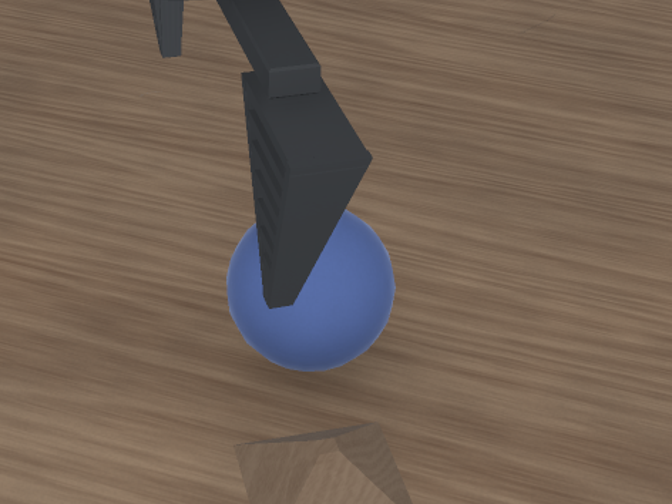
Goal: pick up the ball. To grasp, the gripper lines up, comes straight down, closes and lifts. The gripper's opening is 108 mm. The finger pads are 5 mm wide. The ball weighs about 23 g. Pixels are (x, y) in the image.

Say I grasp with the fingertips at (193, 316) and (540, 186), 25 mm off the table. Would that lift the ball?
Yes
